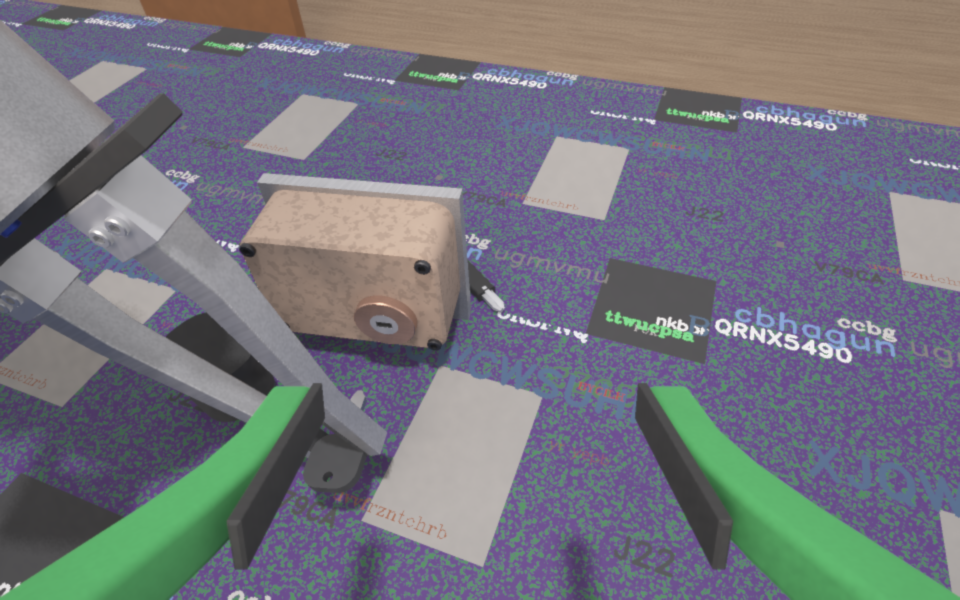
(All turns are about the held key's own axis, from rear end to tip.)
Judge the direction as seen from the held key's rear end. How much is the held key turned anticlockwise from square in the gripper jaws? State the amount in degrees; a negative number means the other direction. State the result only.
-22

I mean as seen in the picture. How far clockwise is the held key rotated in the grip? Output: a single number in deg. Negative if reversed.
22

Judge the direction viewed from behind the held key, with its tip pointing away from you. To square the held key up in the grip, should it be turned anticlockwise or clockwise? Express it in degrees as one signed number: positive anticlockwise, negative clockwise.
22
